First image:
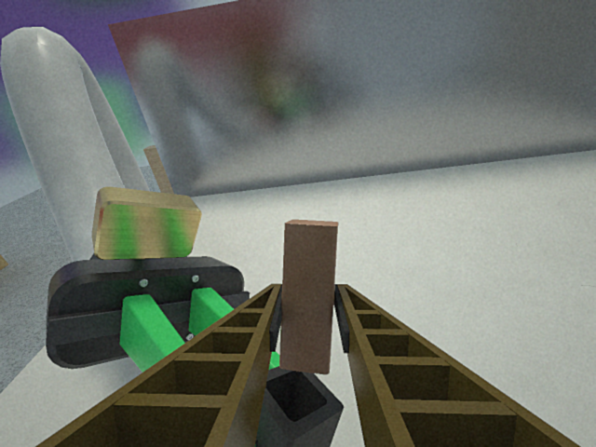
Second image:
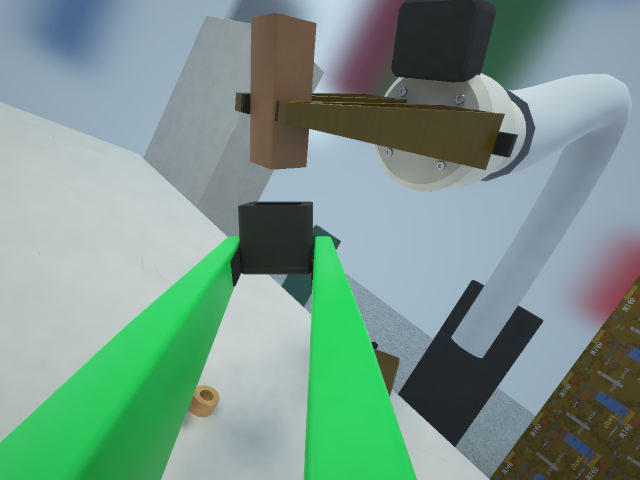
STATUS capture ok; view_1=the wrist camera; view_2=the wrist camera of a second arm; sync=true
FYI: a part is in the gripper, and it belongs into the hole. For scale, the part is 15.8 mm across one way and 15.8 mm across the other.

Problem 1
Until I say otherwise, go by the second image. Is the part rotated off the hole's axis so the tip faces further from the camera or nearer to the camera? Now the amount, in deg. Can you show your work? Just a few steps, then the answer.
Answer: If it were straight, the part would be seen about 93° from end-on
It's seen about 79° from end-on
Its rear end leans 93 - 79 = 14° nearer to the camera, so its tip points further from the camera
So: 14° further
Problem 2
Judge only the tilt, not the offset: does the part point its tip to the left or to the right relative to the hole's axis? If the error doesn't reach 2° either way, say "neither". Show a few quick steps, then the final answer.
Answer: Tip at (278, 164)
30 mm back along its center line: (281, 73)
If it were straight, that would be at (276, 76)
The difference has a component of 5.1 px to the right
At about 2.95 px/mm, that's 5.1 / 2.95 = 1.7 mm
Its rear end leans asin(1.7 / 30) = 3° that way, so its tip points to the left
So: left
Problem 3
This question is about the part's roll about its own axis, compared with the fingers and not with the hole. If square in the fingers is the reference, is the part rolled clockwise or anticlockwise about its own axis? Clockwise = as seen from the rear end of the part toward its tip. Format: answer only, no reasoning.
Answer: clockwise
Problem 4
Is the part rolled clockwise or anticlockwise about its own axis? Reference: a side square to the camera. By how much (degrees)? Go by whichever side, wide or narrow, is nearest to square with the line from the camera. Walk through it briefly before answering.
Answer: Across its tip, its midline runs from (259, 165) to (295, 163)
Square to the camera, that would run from (256, 162) to (299, 165)
So it's rolled about 33° anticlockwise
So: 33° anticlockwise
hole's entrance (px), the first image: (295, 392)
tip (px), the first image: (306, 357)
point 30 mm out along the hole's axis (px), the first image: (319, 316)
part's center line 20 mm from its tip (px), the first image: (309, 299)
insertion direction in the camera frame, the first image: [-0.25, 0.95, 0.21]
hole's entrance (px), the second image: (278, 203)
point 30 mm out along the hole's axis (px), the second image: (276, 119)
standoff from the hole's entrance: 14.4 mm
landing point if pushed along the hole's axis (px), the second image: (278, 203)
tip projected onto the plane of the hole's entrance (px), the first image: (295, 393)
